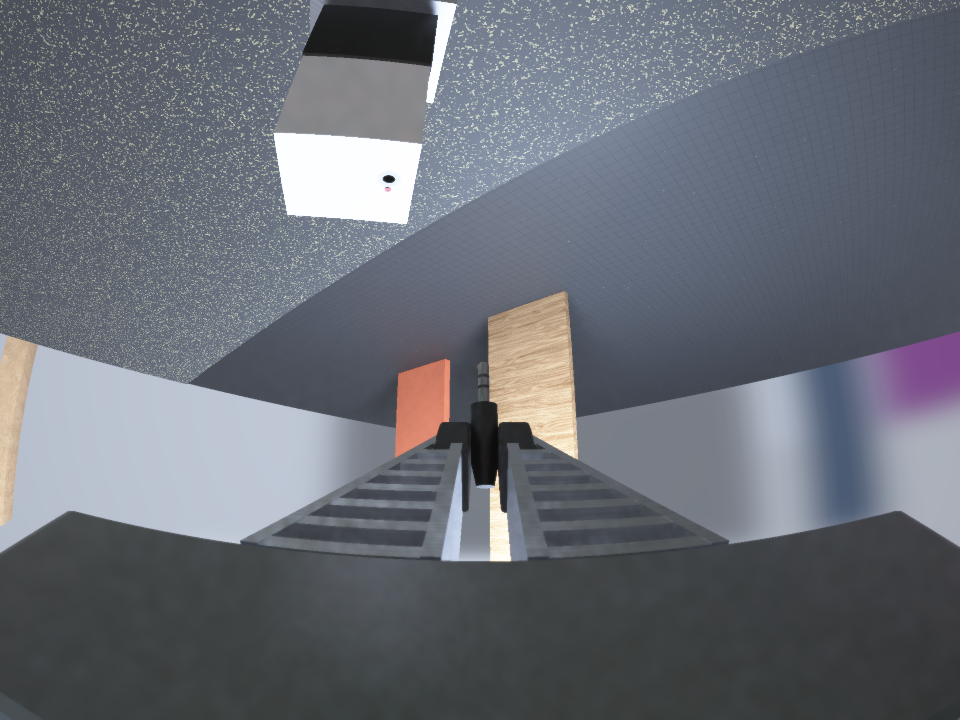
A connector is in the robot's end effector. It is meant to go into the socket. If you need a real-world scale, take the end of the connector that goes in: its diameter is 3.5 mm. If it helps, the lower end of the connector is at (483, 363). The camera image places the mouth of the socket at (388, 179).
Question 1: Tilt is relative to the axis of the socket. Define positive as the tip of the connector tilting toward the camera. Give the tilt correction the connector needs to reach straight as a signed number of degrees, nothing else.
7
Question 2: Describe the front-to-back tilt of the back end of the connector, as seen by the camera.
Leaning toward the camera
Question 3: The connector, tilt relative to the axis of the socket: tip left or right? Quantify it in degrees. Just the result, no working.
0 degrees
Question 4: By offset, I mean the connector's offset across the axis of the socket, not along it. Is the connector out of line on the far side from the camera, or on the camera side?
On the far side from the camera, 32 mm.
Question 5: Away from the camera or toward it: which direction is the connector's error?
Away from the camera.
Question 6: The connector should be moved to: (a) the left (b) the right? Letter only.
a
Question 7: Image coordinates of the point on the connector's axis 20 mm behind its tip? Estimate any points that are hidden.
(484, 424)
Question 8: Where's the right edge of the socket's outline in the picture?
(395, 179)
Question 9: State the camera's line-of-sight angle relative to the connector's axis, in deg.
65
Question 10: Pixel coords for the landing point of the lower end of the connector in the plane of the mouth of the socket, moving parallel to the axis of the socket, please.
(482, 242)
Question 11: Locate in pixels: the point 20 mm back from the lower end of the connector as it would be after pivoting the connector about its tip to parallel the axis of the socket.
(483, 426)
